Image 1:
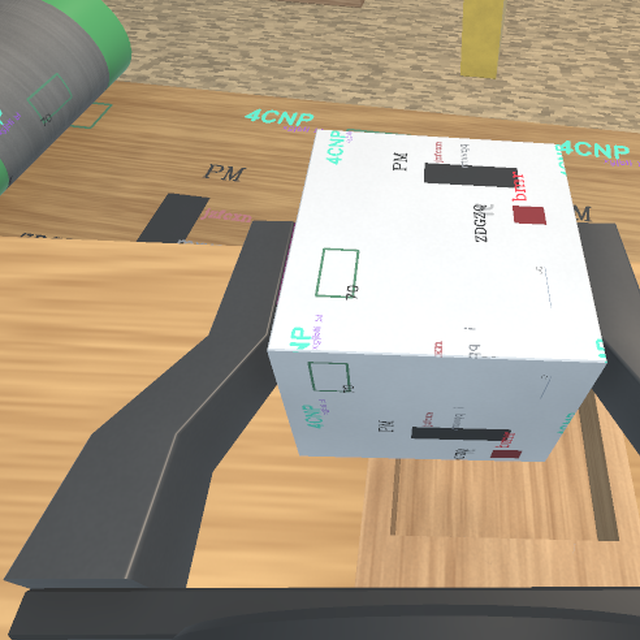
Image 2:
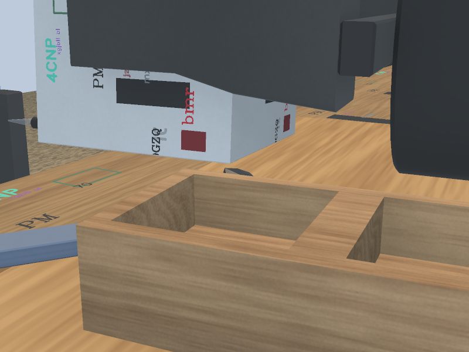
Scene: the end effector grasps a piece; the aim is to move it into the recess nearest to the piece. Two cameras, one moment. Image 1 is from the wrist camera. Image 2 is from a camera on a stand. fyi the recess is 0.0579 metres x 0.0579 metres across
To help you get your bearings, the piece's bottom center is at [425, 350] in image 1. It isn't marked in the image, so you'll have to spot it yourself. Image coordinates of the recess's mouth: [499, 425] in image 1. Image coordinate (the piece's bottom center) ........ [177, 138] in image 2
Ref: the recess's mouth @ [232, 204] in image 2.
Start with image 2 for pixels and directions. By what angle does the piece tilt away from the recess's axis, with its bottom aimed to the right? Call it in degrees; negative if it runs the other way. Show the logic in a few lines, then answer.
Bottom at [177, 138]
10 mm back along its center line: [178, 104]
If it were straight, that would be at [176, 104]
The difference has a component of 1.2 px to the right
At about 3.42 px/mm, that's 1.2 / 3.42 = 0.4 mm
Its top leans asin(0.4 / 10) = 2° that way, so its bottom points to the left
Answer: -2
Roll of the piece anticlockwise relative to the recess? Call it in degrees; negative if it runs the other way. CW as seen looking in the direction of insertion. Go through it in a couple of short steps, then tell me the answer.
Across its bottom, its midline runs from [97, 130] to [267, 147]
Matched to the recess, that would run from [98, 129] to [266, 147]
So it's rolled about 1° anticlockwise
Answer: 1
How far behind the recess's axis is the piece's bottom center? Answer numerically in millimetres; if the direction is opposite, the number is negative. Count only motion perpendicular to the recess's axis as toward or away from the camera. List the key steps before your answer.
Image 2: bottom at [177, 138], recess at [232, 204]
Image 1: bottom at [425, 350], recess at [499, 425]
Let g be the gap along the axis, d the offset away from image 2's camera, and s the offset to the right in image 2
s ≈ -17.2 mm
In image 2 it looks 19.8 mm out along the axis: 0.95 g + 0.32 d + 0.01 s = 19.8
In image 1 it looks -22.8 mm across the axis (right is positive): 0.76 d + 0.65 s = -22.8
Solving: g = 26.2 mm, d = -15.3 mm
Answer: -15.3
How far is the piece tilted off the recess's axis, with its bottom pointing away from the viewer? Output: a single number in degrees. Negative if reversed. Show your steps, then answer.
If it were straight, the piece would be seen about 78° from end-on
It's seen about 81° from end-on
Its top leans 81 - 78 = 3° away from the viewer, so its bottom points toward the viewer
Answer: -3
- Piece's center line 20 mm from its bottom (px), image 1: [430, 307]
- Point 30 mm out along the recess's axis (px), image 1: [510, 376]
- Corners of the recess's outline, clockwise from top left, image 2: [110, 220], [194, 174], [339, 191], [288, 249]
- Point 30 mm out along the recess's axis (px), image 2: [233, 116]
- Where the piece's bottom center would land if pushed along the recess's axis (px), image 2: [179, 221]
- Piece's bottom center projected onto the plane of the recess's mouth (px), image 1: [426, 394]
